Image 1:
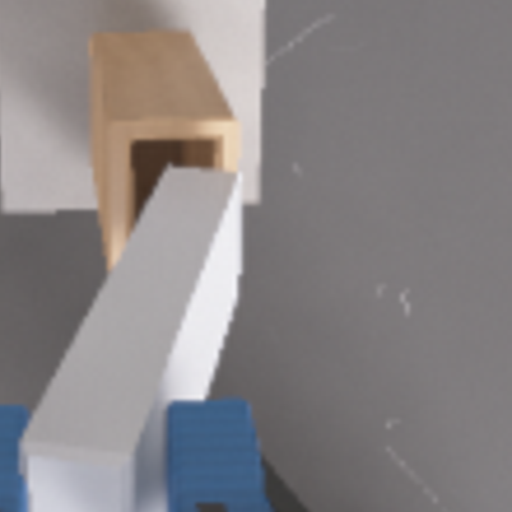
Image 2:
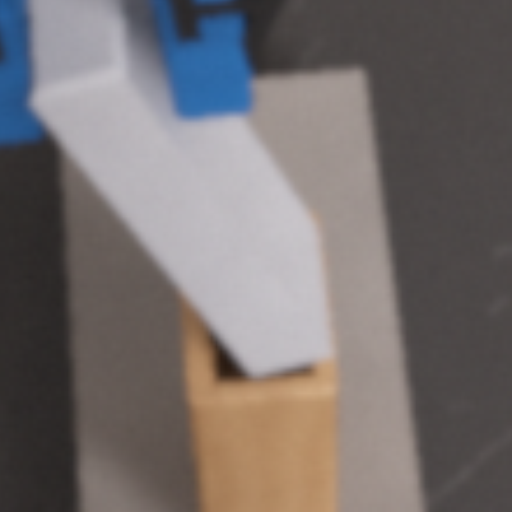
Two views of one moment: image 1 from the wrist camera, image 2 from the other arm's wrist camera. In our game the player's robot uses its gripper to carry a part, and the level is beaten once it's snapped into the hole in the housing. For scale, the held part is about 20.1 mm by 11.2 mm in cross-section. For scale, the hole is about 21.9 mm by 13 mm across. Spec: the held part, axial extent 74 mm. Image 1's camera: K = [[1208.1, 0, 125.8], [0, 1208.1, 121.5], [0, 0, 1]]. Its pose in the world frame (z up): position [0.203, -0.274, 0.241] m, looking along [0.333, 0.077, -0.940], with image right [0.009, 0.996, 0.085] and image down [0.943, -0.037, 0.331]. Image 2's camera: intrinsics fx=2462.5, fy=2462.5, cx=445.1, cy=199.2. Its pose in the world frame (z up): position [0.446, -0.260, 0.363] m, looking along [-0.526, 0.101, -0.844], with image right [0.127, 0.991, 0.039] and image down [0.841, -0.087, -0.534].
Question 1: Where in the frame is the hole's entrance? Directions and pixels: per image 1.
(173, 207)
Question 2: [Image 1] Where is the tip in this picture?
(204, 227)
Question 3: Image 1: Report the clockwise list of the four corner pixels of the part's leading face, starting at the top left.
(175, 170), (235, 175), (232, 282), (174, 276)
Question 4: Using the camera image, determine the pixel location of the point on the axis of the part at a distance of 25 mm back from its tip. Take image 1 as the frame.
(172, 303)
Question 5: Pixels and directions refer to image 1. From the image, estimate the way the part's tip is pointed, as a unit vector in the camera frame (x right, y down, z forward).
[0.23, -0.33, 0.91]
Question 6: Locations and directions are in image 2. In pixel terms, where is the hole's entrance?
(254, 304)
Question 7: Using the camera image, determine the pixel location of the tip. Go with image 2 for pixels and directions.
(287, 304)
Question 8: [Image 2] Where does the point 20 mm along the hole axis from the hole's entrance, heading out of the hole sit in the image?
(250, 227)
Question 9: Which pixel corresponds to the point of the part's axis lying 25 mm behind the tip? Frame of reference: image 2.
(224, 218)
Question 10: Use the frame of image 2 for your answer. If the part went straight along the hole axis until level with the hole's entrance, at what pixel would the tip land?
(288, 315)
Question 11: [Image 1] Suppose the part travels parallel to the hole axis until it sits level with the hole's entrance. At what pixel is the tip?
(201, 219)
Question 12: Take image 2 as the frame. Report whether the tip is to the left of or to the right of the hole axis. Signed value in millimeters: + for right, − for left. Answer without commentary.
+4.5
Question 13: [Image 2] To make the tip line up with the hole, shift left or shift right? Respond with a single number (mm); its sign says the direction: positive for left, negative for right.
+4.5
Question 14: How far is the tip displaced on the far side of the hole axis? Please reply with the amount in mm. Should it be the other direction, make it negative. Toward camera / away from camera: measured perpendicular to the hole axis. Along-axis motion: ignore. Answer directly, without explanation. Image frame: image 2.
-1.9
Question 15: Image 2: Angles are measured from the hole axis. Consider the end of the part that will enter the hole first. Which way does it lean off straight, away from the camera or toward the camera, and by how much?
Away from the camera, 2°
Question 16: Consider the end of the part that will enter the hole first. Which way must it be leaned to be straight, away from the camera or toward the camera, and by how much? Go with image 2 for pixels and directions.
Toward the camera, 2°
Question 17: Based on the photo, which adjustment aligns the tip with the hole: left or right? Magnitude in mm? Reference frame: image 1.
3.5 mm left
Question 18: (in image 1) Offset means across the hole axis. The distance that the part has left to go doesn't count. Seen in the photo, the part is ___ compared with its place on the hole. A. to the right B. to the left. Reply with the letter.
A
